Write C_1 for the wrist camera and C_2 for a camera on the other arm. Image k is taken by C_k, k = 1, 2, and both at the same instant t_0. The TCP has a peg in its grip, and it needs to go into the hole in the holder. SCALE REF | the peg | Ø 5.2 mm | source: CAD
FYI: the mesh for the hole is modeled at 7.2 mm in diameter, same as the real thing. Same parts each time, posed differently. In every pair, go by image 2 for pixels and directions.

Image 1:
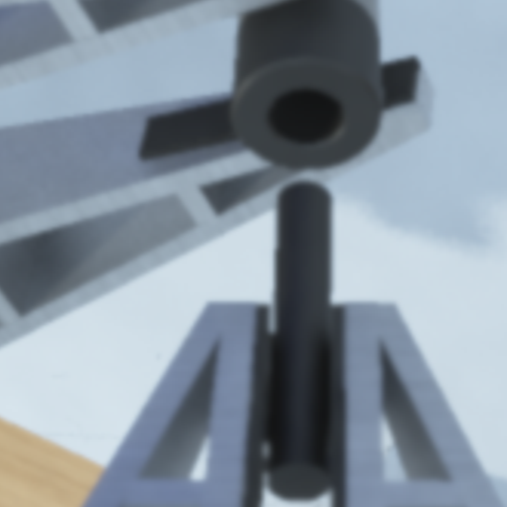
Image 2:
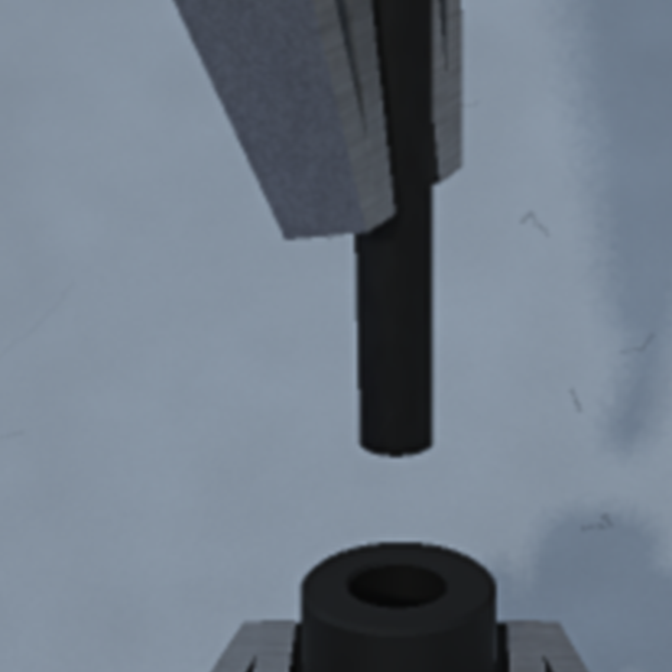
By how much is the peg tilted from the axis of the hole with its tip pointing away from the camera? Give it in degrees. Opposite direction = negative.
0

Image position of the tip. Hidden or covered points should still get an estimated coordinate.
[396, 441]

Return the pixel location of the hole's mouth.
[398, 583]

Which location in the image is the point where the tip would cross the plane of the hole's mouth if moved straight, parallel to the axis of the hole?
[398, 583]

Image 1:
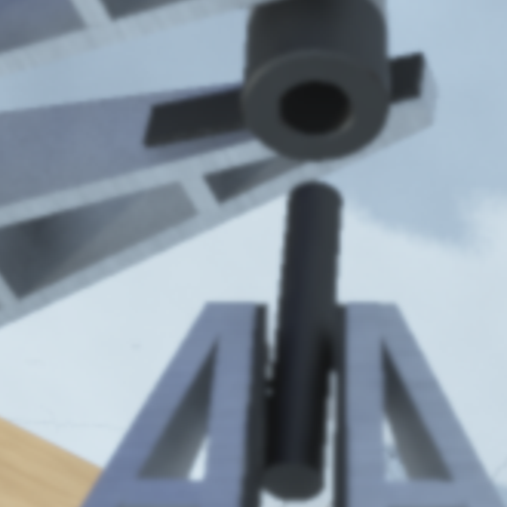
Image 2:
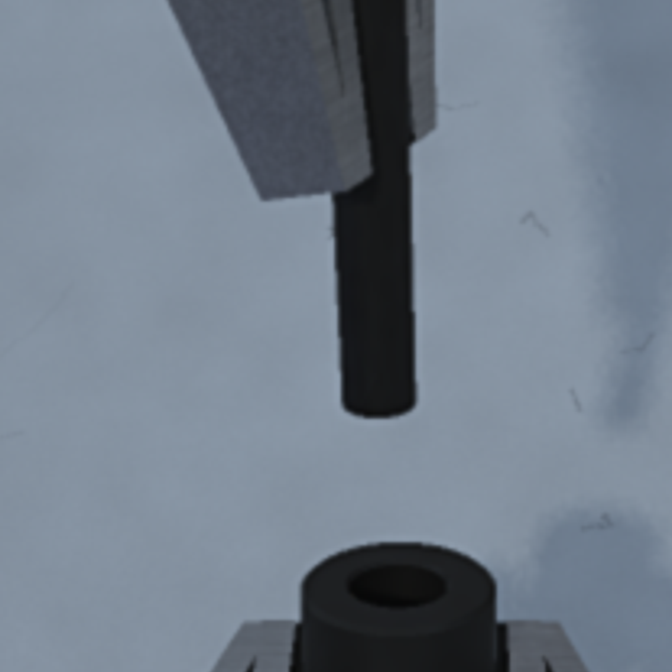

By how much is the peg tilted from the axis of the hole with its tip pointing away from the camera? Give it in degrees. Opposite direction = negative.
2

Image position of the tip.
[379, 403]

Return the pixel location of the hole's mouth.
[398, 583]

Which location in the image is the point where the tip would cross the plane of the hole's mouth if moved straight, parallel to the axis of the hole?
[382, 579]
